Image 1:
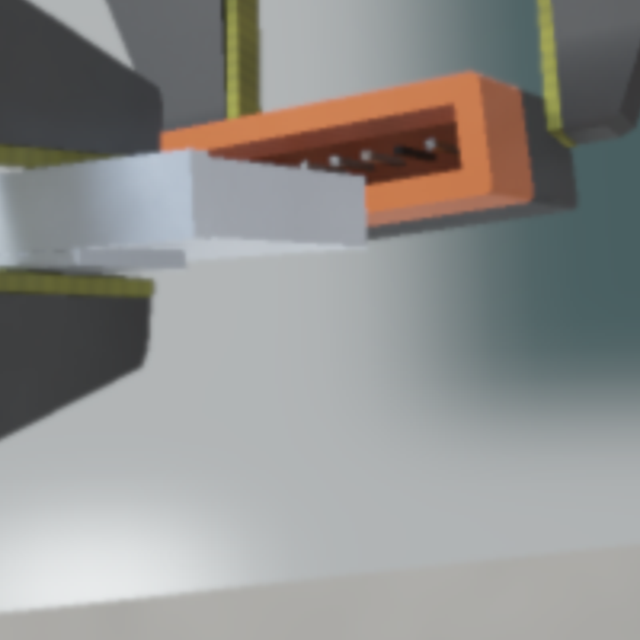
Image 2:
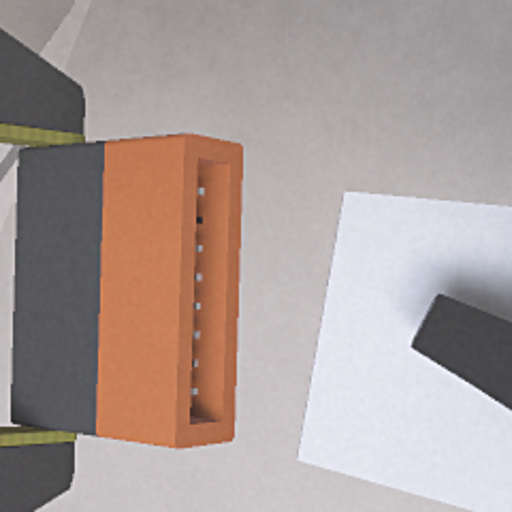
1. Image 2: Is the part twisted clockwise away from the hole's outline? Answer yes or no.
Yes
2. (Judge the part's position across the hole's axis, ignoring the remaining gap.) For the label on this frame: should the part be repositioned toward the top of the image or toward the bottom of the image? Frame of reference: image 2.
Top
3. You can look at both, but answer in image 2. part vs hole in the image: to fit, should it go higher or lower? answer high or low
high
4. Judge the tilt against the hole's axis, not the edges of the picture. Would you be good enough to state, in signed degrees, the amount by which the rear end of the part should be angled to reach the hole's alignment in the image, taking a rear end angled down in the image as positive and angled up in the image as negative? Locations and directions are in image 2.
-6.8°
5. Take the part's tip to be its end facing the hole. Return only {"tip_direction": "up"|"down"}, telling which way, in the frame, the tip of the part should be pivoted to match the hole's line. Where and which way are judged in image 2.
{"tip_direction": "down"}
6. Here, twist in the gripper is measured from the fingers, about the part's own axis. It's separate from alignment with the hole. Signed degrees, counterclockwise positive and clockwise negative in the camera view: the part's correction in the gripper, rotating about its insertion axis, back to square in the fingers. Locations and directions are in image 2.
-6.9°
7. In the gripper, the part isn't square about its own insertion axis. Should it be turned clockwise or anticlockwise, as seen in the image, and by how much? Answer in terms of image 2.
clockwise, 6.9°
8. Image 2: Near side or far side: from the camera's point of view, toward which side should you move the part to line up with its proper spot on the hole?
Near side
